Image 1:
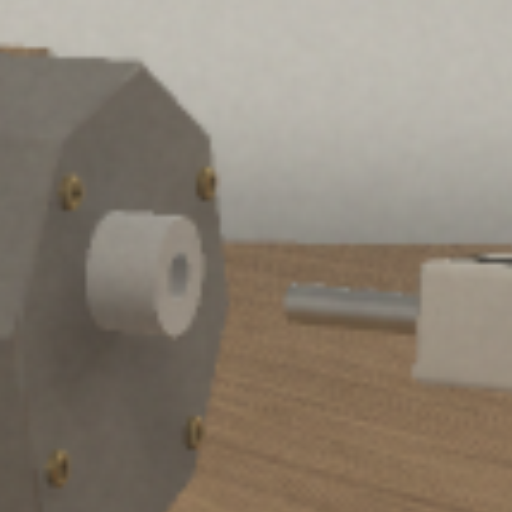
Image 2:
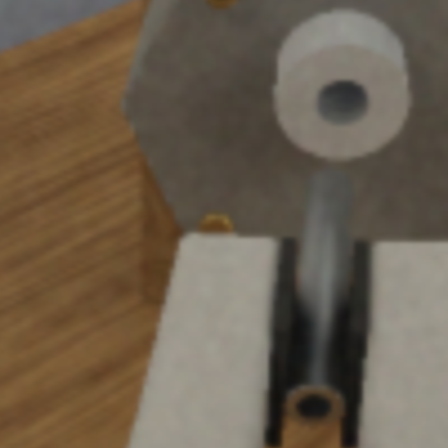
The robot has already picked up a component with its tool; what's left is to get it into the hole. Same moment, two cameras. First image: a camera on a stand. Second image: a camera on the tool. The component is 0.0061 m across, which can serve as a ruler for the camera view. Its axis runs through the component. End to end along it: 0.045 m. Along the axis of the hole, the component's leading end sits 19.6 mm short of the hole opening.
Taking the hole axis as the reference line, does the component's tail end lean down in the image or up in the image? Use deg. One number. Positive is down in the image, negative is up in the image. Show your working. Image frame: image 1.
Tip at (292, 303)
10 mm back along its center line: (354, 309)
If it were straight, that would be at (355, 309)
The difference has a component of 0.2 px down in the image
At about 6.66 px/mm, that's 0.2 / 6.66 = 0.0 mm
Its tail end leans asin(0.0 / 10) = 0° that way
So: 0
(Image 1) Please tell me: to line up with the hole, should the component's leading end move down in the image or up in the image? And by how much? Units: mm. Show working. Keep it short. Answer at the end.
Tip at (292, 303), hole at (179, 276)
Gap along the axis ≈ 19.6 mm
Pushed straight in, it lands at (173, 292)
Its miss has a component of 16.4 px down in the image
Scale that way ≈ 6.42 px/mm
Offset = 16.4 / 6.42 = 2.6 mm
So: 2.6 mm up
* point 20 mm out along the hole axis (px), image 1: (300, 287)
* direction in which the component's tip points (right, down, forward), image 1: [-0.85, -0.06, 0.53]
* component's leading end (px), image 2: (329, 187)
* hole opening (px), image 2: (342, 103)
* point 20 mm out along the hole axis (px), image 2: (345, 174)
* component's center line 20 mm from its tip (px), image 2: (323, 273)
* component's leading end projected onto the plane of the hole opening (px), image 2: (328, 117)
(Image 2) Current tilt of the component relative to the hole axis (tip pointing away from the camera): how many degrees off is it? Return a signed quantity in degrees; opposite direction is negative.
0
